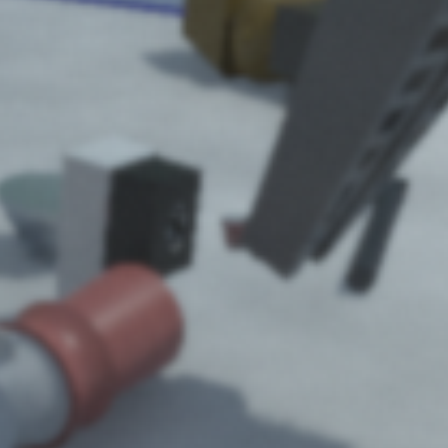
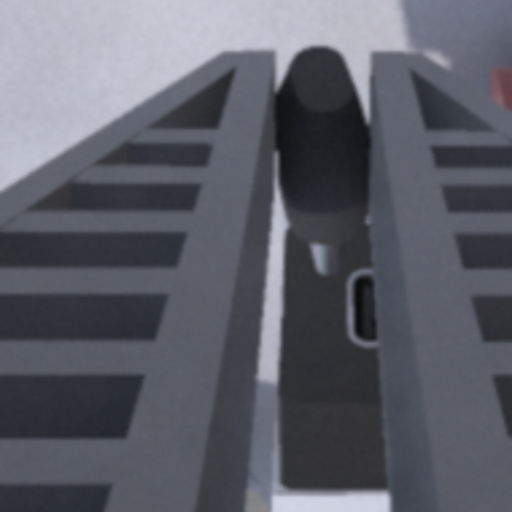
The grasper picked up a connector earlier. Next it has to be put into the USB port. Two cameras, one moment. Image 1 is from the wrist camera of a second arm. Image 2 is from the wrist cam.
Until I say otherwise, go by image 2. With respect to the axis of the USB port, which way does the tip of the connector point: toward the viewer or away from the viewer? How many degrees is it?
Away, 14°
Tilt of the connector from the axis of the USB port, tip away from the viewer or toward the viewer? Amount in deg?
Away, 14°
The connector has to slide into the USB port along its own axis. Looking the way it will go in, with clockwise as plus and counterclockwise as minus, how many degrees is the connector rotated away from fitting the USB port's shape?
-14°
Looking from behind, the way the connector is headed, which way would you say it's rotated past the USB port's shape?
Counterclockwise.
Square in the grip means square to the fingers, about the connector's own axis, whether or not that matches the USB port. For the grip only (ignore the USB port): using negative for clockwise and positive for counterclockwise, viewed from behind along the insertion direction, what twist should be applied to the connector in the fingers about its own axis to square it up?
-14°
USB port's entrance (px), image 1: (176, 227)
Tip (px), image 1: (224, 233)
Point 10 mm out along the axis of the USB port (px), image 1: (215, 240)
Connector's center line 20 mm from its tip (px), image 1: (308, 237)
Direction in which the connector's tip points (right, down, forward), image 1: [-0.79, -0.09, 0.60]
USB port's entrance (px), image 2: (368, 307)
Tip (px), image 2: (322, 237)
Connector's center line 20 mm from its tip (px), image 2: (321, 108)
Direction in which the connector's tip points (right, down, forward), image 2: [-0.02, 0.70, 0.71]
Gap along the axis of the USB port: 9.4 mm
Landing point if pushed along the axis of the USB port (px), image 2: (321, 308)
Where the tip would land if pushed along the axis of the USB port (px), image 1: (188, 221)
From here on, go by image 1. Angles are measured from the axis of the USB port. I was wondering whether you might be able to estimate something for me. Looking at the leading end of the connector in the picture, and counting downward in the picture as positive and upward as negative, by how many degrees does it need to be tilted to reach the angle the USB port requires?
-13°
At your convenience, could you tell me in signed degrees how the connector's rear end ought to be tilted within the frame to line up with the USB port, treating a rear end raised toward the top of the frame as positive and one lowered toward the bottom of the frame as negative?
-13°
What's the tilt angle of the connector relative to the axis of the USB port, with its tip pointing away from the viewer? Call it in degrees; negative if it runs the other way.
+5
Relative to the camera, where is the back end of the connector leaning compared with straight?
Toward the camera
